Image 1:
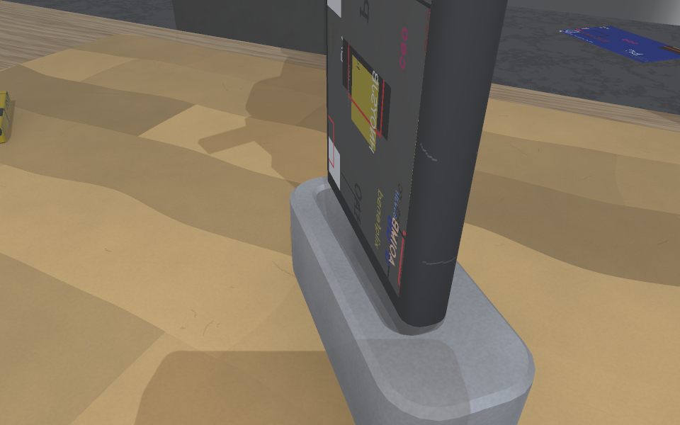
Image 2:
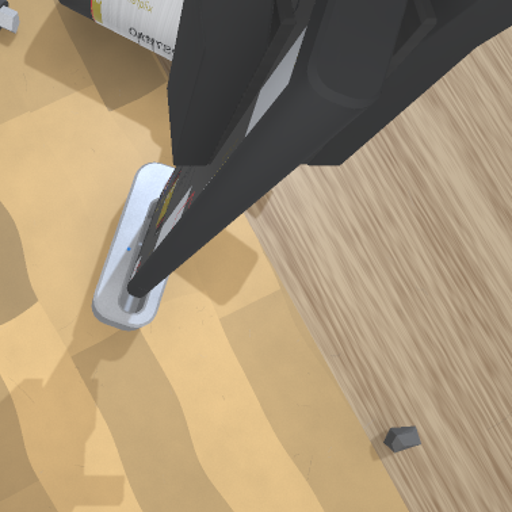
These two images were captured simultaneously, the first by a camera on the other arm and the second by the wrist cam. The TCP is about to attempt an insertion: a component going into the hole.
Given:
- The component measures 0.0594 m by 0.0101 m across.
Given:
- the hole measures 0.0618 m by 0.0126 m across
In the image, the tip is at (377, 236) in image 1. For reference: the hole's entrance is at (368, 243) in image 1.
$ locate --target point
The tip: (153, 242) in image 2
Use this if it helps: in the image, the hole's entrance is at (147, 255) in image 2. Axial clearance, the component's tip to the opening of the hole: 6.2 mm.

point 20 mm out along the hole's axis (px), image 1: (373, 177)
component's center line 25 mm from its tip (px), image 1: (383, 147)
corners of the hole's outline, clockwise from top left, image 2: (154, 197), (177, 204), (140, 315), (117, 307)
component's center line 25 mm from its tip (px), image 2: (168, 221)
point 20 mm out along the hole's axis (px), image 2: (156, 243)
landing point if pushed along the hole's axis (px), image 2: (150, 246)
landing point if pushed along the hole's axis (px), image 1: (375, 255)

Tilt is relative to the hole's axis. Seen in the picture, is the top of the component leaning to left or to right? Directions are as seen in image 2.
right

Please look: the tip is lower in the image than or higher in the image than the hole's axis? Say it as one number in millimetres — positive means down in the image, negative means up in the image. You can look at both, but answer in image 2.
-4.8

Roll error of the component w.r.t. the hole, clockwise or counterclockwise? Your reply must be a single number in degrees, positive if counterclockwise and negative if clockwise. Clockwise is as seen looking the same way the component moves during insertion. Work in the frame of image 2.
-2

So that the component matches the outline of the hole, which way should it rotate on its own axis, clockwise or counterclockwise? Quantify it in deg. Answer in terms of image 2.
2° counterclockwise

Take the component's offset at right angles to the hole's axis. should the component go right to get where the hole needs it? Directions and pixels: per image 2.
no

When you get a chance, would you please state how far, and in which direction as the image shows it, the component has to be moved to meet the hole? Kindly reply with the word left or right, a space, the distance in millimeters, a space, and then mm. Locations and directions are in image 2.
left 1.8 mm

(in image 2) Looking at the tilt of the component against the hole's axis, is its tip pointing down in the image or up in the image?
down

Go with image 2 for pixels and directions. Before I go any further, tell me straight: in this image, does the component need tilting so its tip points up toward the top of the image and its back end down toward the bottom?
Yes

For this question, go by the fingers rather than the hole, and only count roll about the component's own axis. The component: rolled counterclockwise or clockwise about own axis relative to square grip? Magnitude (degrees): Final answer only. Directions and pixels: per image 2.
21° clockwise
